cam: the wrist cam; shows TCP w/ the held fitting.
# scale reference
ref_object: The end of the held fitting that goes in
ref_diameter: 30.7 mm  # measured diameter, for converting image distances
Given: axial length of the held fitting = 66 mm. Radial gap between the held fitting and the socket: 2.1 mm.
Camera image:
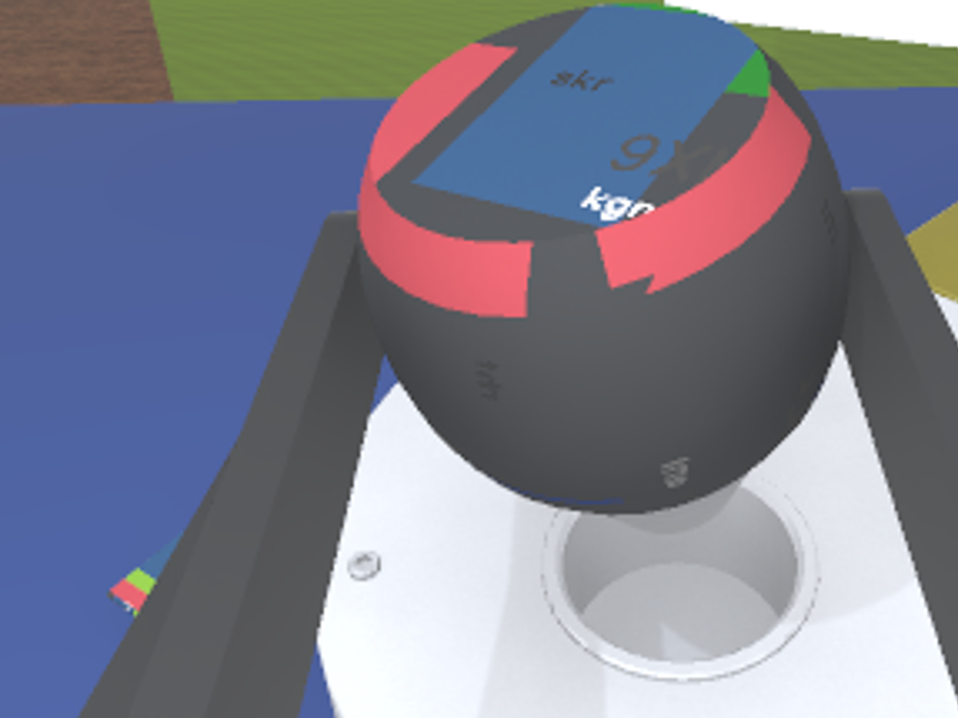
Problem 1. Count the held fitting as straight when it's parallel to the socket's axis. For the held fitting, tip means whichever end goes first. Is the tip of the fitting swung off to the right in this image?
Yes.
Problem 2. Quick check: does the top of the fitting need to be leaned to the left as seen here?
No.
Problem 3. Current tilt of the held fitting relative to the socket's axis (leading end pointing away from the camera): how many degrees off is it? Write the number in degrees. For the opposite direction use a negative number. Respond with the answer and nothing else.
7
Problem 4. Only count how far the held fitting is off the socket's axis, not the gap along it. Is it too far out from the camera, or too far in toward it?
Too far out from the camera, 3 mm.
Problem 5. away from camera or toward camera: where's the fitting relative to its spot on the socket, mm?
away from camera, 3 mm
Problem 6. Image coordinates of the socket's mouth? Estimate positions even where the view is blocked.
(679, 552)
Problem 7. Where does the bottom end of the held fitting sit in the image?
(671, 475)
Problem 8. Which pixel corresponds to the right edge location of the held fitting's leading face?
(738, 468)
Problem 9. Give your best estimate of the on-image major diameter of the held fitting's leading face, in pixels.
135 px
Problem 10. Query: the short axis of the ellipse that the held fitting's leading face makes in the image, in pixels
110 px
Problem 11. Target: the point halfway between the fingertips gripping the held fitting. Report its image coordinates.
(607, 236)
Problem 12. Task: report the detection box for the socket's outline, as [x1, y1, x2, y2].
[562, 467, 797, 655]
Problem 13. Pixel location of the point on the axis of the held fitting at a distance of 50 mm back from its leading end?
(597, 213)
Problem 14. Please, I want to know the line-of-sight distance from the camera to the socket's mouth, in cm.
17.3 cm
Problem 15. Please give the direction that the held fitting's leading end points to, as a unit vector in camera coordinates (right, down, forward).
[0.20, 0.79, 0.58]
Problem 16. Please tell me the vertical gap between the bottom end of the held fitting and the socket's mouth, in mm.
13 mm
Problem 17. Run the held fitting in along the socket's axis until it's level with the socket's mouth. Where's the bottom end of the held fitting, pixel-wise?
(672, 537)
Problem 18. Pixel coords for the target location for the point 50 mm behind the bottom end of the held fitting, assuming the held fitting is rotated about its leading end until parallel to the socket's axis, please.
(668, 177)
